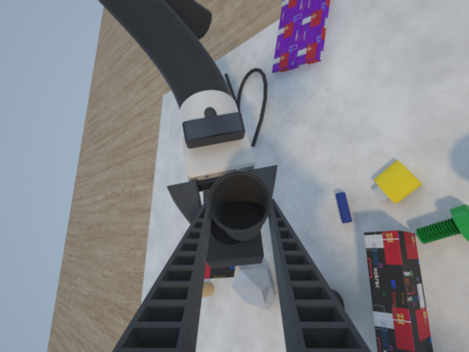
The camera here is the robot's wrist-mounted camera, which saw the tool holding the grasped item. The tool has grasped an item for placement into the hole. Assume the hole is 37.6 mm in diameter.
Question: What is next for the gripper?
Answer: Tilt the item's back end 3° to the right and 2° away from the viewer, pivoting on its tip. Shift the item 12 mm to the left. Then slide it straight in.
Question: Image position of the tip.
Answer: (243, 221)
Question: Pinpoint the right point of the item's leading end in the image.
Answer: (262, 220)
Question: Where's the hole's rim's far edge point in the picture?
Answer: (229, 205)
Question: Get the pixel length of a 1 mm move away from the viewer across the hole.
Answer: 1.1
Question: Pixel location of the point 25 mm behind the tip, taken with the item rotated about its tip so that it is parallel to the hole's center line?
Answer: (243, 211)
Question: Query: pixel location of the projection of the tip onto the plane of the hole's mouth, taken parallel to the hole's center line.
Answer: (243, 223)
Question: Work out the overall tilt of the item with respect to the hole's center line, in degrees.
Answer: 4
